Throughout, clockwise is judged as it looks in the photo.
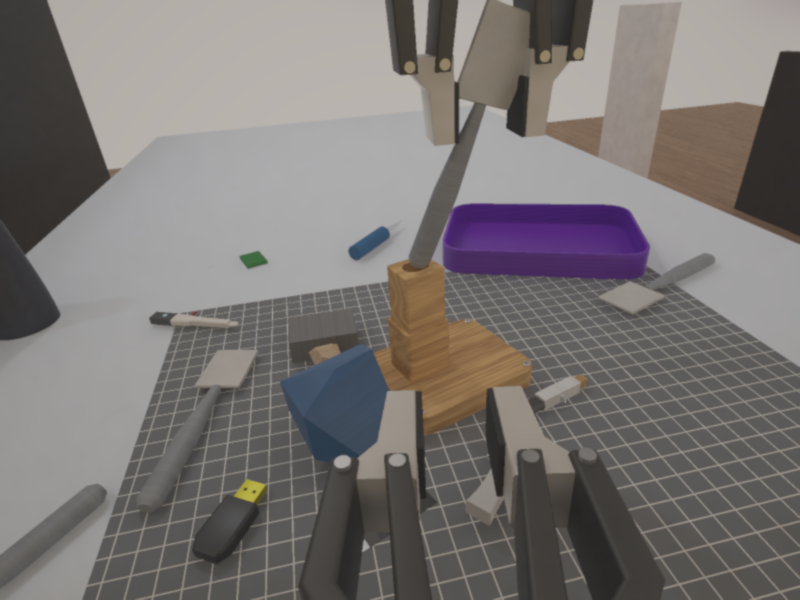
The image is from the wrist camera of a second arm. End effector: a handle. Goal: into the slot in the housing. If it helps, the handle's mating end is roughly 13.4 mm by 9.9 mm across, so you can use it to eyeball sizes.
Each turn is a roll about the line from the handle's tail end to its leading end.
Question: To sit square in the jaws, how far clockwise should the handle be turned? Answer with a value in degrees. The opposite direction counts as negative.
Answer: 12
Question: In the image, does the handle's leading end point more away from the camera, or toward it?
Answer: Away
